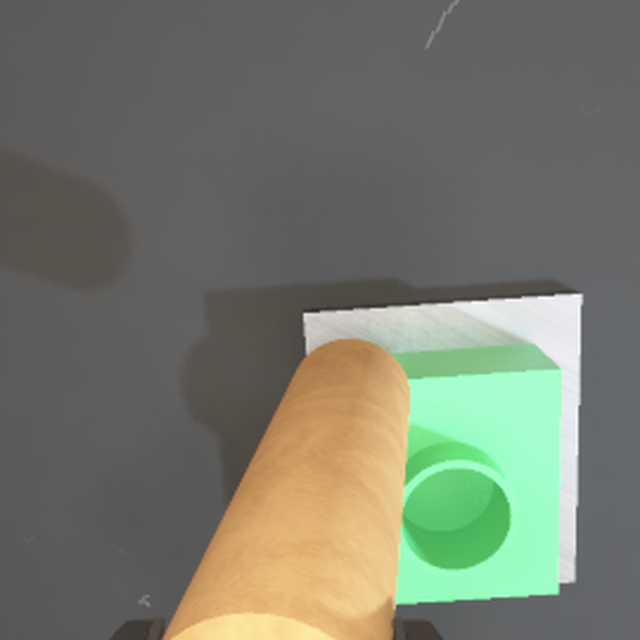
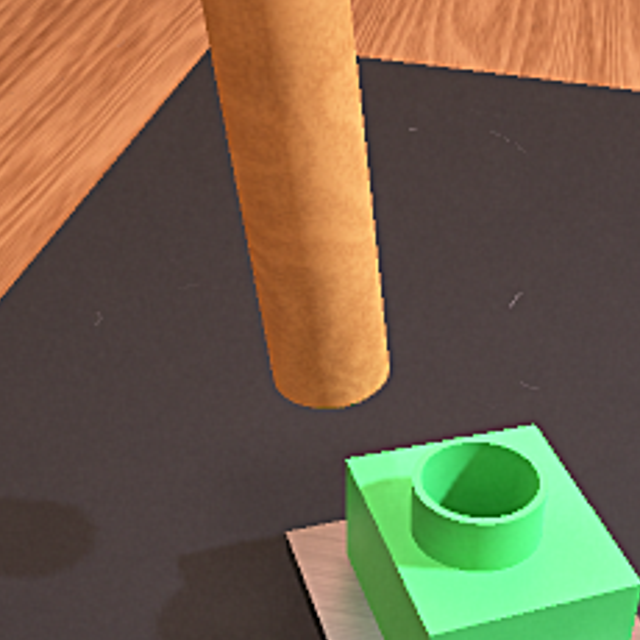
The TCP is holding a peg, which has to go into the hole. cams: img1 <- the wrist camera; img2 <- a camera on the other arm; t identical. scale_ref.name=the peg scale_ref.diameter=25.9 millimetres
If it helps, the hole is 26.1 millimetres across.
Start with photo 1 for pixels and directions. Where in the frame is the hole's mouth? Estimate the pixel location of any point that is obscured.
(456, 519)
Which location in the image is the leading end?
(351, 394)
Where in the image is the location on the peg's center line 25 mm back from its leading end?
(340, 432)
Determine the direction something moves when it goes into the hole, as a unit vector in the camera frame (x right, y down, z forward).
[0.00, -0.34, 0.94]
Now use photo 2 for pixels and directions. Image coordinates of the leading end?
(332, 377)
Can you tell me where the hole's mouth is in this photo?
(480, 478)
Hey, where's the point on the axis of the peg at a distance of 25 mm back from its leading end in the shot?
(319, 286)
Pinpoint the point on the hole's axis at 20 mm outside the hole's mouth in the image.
(486, 404)
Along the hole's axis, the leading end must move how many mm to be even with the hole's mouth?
8.0 mm
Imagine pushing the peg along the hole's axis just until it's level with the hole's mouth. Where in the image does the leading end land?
(333, 406)
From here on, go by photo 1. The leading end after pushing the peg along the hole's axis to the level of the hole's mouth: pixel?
(349, 385)
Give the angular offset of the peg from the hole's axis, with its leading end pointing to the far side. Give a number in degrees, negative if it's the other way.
0
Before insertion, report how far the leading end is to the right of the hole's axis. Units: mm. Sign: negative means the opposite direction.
-15.2
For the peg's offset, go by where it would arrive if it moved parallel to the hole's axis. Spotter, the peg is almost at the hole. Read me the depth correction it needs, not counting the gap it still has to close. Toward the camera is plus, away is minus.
-38.6 mm
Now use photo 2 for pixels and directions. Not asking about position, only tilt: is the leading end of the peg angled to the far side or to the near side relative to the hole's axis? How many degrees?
Far side, 4°
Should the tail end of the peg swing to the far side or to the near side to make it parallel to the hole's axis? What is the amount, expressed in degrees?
Far side, 4°
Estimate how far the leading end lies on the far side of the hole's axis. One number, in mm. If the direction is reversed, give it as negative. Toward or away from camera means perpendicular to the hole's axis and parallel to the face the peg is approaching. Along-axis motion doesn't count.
+24.5
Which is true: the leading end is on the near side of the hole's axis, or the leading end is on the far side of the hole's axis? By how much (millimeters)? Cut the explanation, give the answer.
Far side, 24.5 mm
